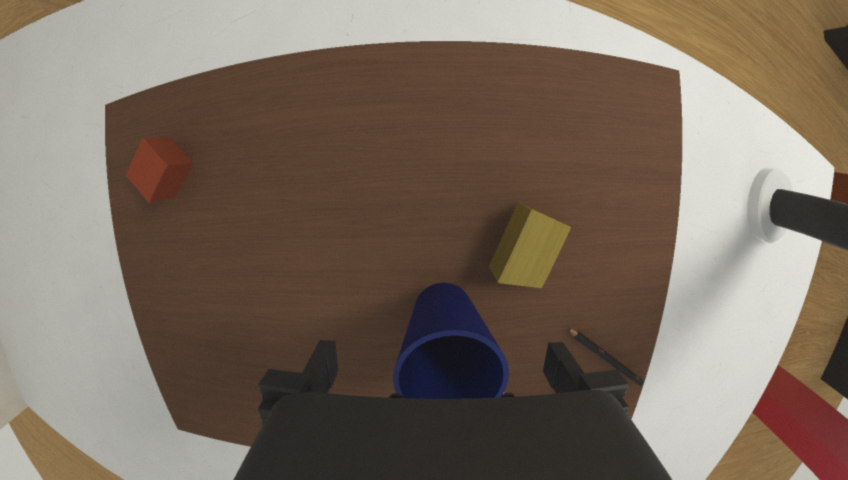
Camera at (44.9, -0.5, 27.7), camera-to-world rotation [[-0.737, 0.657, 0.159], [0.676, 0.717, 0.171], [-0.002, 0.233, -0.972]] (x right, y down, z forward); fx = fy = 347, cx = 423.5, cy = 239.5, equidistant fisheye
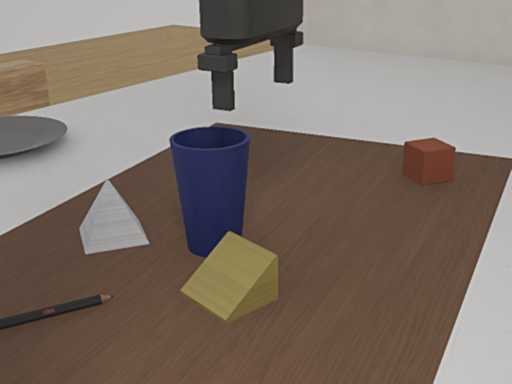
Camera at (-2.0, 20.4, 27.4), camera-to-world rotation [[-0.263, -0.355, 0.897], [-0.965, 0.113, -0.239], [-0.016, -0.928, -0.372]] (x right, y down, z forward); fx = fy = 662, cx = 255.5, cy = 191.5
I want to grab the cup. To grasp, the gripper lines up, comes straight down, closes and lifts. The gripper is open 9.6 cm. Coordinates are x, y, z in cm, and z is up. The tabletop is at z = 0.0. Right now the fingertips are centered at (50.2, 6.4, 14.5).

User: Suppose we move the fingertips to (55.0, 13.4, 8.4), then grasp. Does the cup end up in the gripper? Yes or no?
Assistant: No
